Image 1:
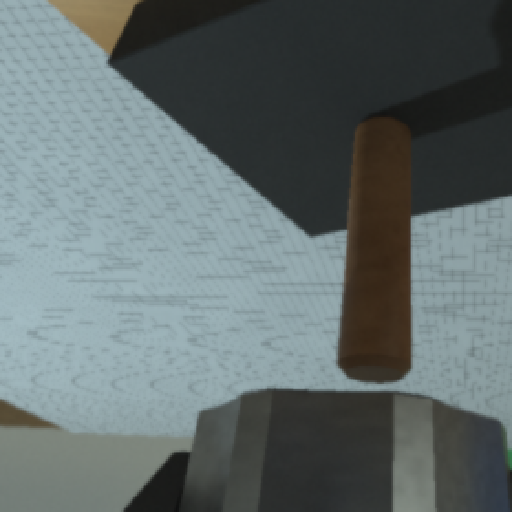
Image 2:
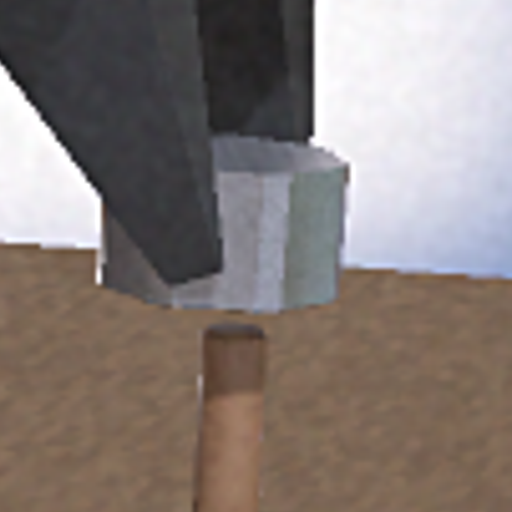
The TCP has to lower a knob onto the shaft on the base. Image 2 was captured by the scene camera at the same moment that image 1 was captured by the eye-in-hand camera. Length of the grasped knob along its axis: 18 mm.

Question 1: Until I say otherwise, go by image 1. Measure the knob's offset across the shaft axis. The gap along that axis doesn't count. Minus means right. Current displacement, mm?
2.2 mm
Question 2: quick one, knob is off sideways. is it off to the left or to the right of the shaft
to the left
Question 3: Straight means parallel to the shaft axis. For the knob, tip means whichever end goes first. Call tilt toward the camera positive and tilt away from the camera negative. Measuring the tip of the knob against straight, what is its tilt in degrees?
+1.7°
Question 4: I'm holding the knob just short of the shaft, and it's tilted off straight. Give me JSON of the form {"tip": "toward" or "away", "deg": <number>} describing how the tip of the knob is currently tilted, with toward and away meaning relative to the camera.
{"tip": "toward", "deg": 1.7}
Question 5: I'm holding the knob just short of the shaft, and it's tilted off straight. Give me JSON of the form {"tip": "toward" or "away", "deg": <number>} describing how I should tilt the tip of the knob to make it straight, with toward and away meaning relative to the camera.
{"tip": "away", "deg": 1.7}
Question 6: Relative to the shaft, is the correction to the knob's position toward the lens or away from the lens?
Away from the lens
